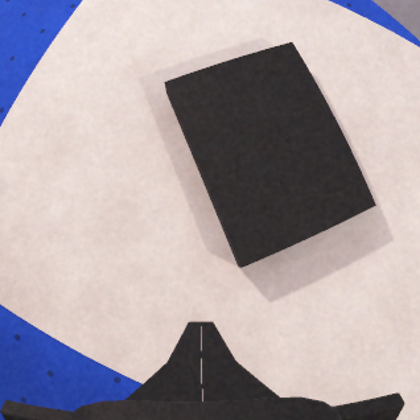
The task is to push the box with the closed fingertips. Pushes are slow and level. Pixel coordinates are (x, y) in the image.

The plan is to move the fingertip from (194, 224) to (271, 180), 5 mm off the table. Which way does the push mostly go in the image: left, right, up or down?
right

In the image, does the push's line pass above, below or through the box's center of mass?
Below it

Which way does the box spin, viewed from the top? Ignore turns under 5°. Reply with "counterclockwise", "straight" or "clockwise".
counterclockwise
